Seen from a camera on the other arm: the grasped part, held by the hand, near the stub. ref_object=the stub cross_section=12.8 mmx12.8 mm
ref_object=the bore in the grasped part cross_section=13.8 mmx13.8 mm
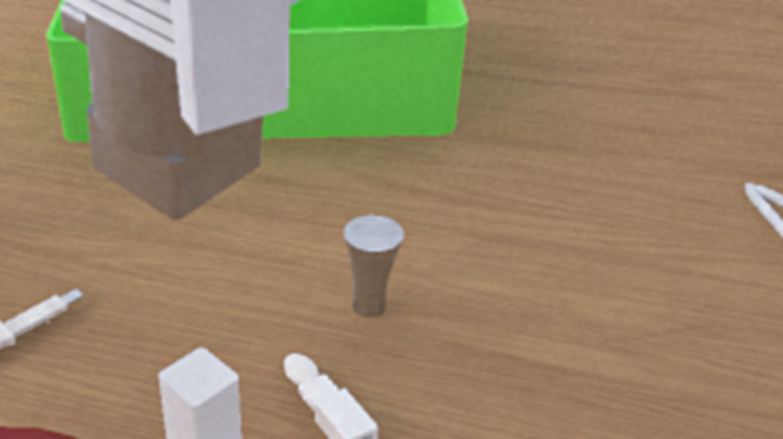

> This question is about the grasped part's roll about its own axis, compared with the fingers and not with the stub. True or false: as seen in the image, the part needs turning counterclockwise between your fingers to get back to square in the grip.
False
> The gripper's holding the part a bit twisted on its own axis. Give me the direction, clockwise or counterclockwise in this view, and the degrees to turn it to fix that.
Clockwise, 24.0°
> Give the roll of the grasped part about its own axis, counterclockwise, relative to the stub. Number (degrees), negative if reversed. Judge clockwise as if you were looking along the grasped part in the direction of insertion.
6.0
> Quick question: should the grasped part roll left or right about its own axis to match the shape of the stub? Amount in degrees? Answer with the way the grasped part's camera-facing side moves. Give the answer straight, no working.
Left, 6.0°
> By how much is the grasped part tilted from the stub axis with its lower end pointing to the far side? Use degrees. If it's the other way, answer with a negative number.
5.2
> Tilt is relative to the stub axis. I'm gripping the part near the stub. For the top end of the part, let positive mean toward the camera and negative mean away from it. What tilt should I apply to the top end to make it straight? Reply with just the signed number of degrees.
-5.2
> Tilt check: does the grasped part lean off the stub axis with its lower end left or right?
Left
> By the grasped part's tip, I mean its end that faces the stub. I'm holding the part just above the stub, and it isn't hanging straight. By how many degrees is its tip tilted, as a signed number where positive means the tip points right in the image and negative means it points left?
-3.5°
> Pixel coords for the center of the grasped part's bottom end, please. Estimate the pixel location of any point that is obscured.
(176,165)
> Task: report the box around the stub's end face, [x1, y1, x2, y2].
[156, 346, 240, 408]
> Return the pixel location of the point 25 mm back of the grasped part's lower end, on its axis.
(174,43)
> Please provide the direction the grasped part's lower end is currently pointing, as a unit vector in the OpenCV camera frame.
[0.03, 0.73, 0.68]
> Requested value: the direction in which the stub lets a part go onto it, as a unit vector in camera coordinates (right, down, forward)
[0.09, 0.79, 0.61]
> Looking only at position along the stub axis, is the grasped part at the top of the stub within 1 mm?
No
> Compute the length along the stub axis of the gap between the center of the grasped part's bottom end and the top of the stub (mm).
54.3 mm
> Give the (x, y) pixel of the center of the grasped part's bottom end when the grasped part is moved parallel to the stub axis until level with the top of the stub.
(196,376)
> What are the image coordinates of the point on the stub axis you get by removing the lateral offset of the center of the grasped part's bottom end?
(178,165)
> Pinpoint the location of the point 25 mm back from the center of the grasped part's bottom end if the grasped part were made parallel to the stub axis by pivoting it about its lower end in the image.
(164,37)
